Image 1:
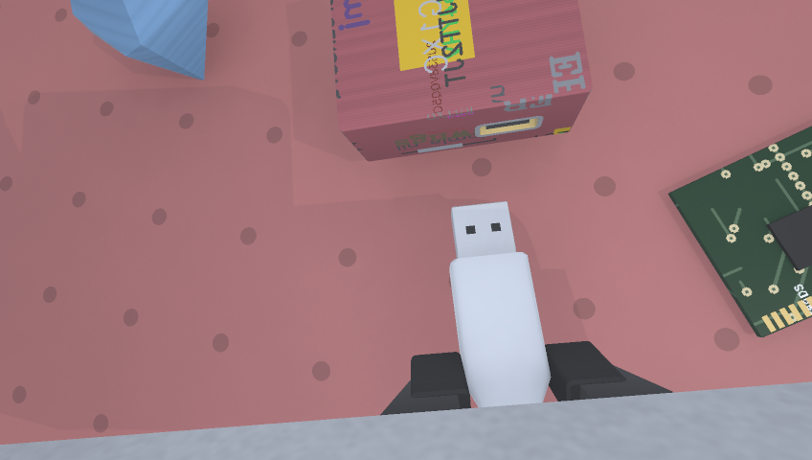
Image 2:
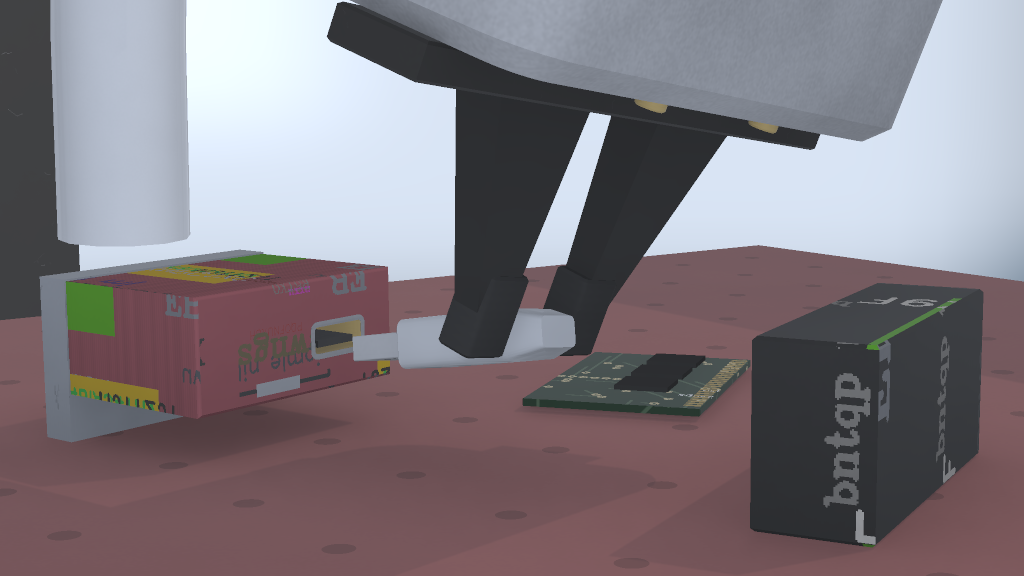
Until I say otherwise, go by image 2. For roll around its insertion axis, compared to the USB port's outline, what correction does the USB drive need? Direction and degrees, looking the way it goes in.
Counterclockwise 8°
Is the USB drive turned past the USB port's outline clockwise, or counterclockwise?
clockwise
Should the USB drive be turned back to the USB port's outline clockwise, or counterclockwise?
counterclockwise
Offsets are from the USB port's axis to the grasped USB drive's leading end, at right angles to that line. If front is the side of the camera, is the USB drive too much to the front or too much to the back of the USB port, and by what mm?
Too much to the front, 9 mm.
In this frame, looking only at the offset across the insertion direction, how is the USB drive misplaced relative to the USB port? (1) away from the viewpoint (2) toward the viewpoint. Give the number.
2
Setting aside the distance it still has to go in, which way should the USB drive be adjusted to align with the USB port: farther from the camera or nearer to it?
Farther
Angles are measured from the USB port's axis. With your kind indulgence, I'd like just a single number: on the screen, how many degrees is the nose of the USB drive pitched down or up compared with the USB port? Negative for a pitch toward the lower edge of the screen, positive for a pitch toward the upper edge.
-10°
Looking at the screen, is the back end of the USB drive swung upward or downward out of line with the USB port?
upward
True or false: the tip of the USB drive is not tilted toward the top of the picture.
True
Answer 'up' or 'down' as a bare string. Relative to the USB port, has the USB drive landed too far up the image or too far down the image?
down
